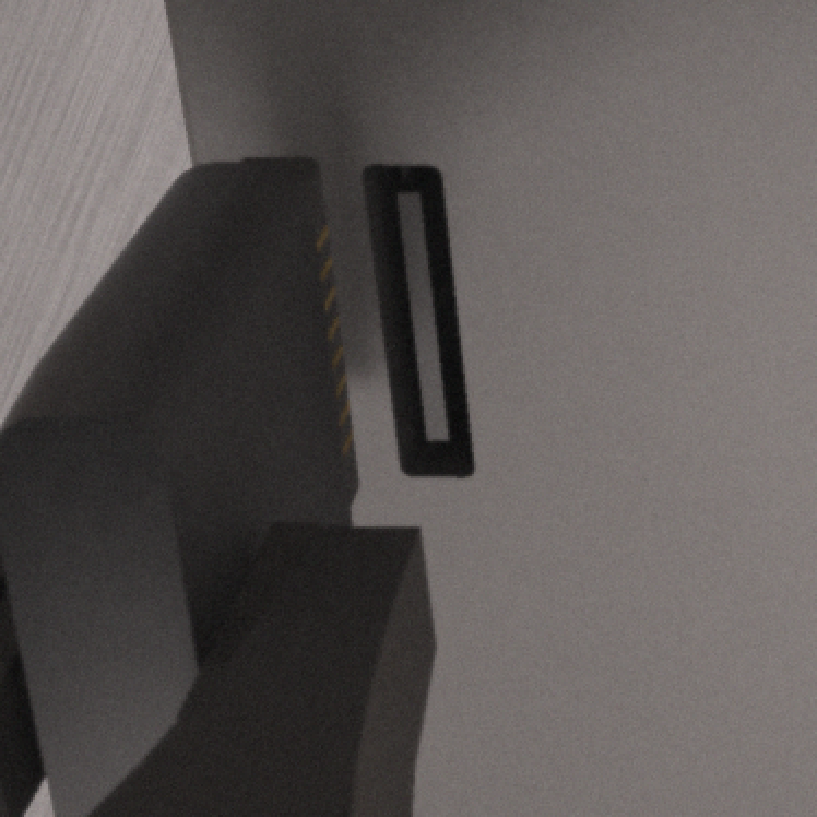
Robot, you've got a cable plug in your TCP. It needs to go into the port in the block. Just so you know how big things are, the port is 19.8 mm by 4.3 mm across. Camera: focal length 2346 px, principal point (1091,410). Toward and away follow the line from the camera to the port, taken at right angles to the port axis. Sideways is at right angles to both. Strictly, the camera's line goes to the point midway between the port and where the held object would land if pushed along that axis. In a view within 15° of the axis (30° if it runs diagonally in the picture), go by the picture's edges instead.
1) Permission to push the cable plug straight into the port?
No. Swing the cable plug's back end 5° farther from the camera, pivoting on its leading end. Shift the cable plug 5.5 mm right. Then guide it straight in.
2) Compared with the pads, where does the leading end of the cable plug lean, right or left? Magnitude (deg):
Left, 3°
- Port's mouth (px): (420,327)
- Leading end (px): (302,329)
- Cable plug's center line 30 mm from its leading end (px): (151,616)
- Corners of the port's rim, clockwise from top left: (360,163), (441,165), (476,478), (401,477)
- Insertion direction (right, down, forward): [-0.03, -0.50, 0.87]
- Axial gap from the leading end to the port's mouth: 5.8 mm
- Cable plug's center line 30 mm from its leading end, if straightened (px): (118,660)
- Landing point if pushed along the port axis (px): (329,280)
